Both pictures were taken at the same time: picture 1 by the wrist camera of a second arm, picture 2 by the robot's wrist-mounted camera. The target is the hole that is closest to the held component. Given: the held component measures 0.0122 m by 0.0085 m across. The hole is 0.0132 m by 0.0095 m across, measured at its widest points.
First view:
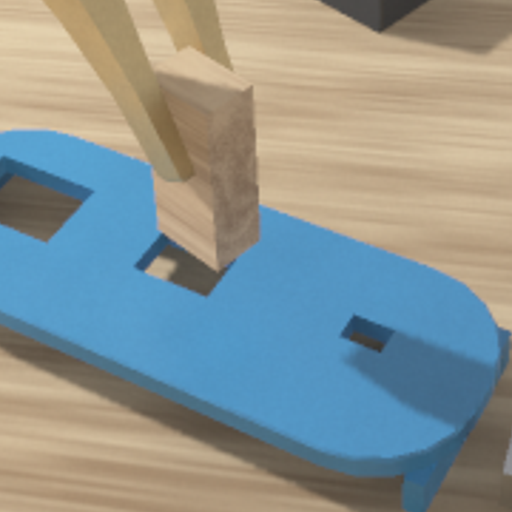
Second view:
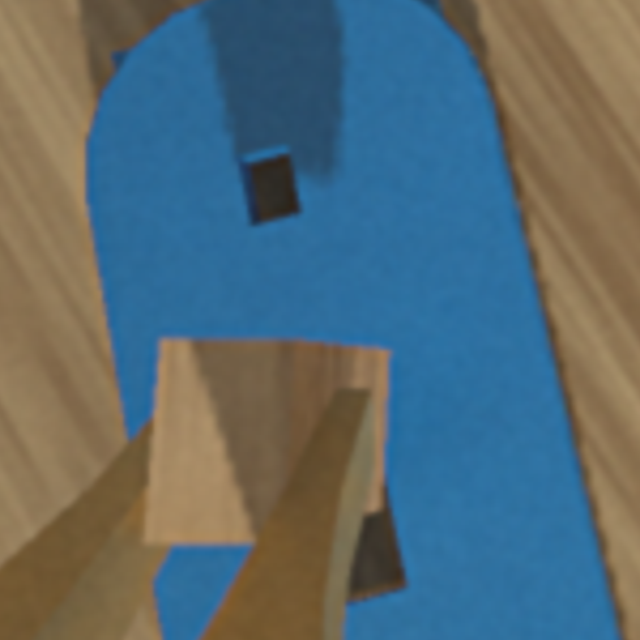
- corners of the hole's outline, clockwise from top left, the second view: (269,463), (376,434), (408,588), (299,619)
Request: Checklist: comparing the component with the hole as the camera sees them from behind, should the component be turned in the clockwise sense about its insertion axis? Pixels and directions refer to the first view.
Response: No
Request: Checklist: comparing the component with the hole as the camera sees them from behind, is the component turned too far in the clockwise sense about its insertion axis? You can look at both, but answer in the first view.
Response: Yes
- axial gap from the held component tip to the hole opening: 13.0 mm
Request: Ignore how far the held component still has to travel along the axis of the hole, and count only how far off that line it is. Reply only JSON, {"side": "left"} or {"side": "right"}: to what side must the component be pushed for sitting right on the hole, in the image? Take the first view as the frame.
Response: {"side": "left"}
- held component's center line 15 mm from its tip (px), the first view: (203,156)
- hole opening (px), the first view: (186,261)
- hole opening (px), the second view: (338,525)
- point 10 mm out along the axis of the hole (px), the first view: (181,214)
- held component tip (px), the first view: (209,234)
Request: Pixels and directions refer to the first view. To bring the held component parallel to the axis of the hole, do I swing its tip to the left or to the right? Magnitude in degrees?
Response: 0 degrees
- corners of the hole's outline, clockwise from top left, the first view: (166,227), (239,256), (207,297), (132,267)
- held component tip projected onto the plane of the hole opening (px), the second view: (368,424)
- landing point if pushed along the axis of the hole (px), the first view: (214,297)
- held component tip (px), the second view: (332,428)
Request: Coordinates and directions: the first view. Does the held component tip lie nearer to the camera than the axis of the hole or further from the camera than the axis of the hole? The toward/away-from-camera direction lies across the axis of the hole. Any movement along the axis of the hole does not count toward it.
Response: nearer
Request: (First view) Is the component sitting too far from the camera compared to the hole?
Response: No
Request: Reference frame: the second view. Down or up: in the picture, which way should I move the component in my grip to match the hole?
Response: down
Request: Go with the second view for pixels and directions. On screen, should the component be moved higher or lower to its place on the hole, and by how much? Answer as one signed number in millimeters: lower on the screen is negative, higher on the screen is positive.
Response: -8.4 mm
